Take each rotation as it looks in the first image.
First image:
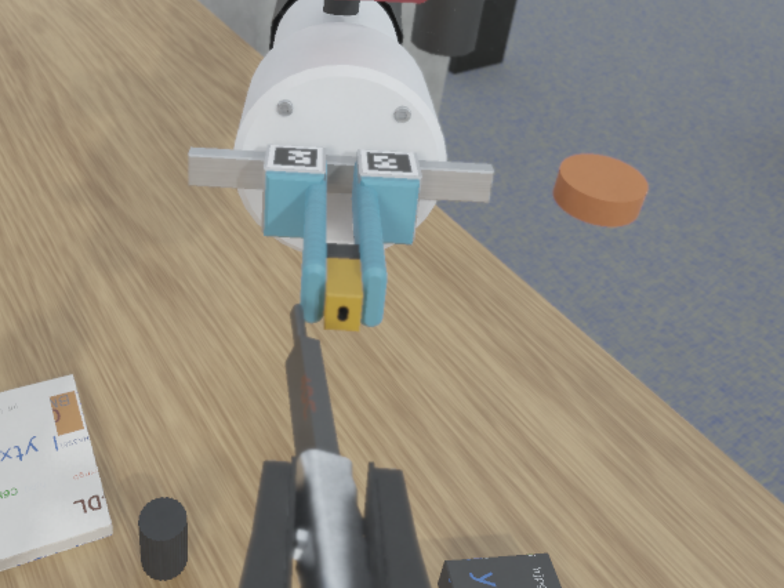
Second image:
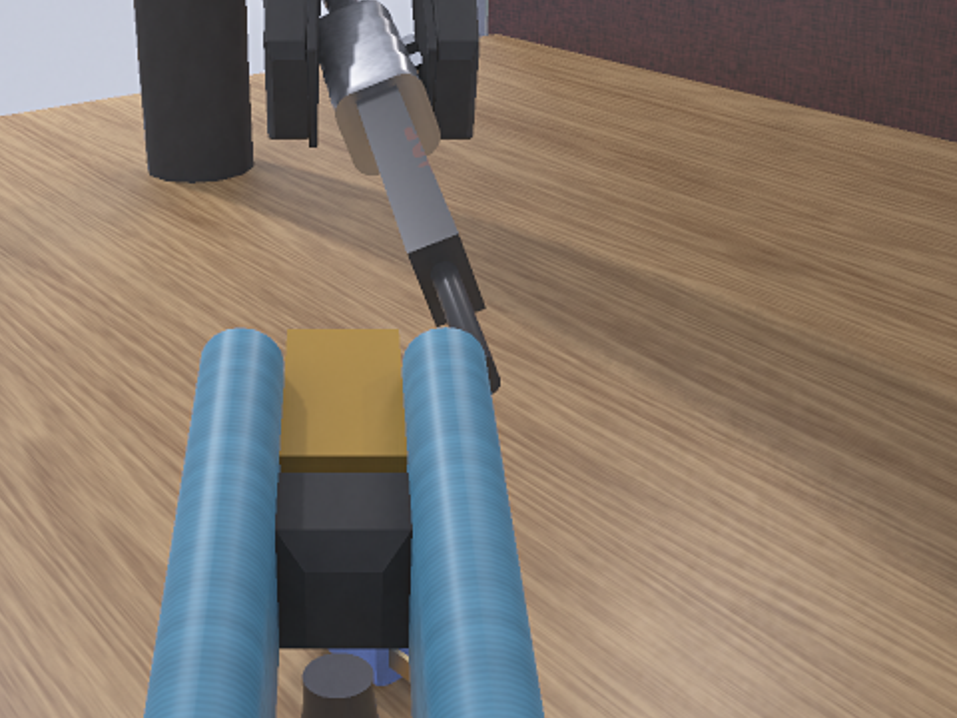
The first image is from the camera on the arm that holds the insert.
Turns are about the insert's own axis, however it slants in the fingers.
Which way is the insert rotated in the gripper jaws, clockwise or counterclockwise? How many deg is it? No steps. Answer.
20° clockwise
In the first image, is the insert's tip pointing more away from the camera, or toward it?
Away
